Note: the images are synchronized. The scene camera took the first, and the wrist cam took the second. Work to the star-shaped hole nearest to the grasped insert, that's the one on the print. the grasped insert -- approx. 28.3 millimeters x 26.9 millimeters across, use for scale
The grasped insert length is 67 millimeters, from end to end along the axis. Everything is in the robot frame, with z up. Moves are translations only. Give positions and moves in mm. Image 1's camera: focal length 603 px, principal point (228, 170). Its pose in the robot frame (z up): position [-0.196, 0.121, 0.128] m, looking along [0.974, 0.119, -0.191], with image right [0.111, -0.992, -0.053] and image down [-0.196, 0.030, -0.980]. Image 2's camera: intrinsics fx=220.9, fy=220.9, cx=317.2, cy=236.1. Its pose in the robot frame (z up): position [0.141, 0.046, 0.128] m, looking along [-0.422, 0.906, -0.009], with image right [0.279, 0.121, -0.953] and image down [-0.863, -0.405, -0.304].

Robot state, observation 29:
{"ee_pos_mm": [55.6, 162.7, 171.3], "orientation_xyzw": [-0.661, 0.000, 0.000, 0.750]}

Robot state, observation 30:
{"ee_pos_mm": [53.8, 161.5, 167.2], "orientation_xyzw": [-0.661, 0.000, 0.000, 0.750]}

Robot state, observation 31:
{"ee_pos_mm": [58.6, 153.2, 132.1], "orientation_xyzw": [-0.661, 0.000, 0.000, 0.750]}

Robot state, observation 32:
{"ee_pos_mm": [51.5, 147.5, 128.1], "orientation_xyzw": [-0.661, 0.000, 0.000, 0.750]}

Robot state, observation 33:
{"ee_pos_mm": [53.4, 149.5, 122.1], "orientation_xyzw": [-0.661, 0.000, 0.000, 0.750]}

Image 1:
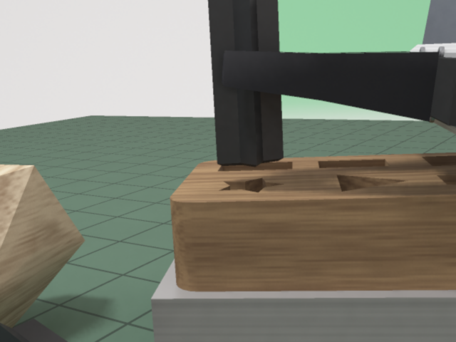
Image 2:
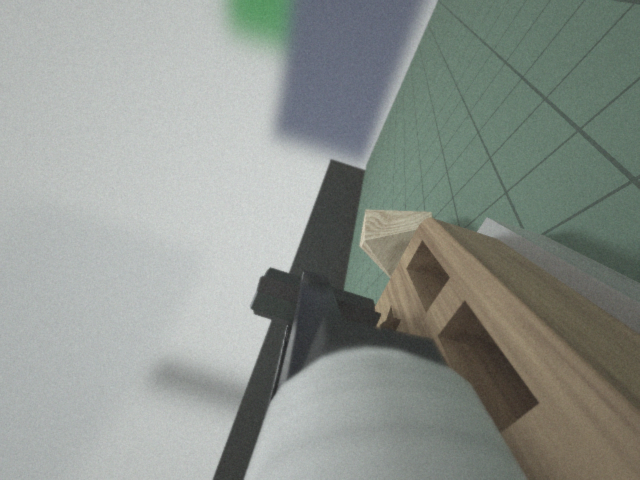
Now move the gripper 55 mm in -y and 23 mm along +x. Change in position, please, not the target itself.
[23.0, -55.0, 0.0]
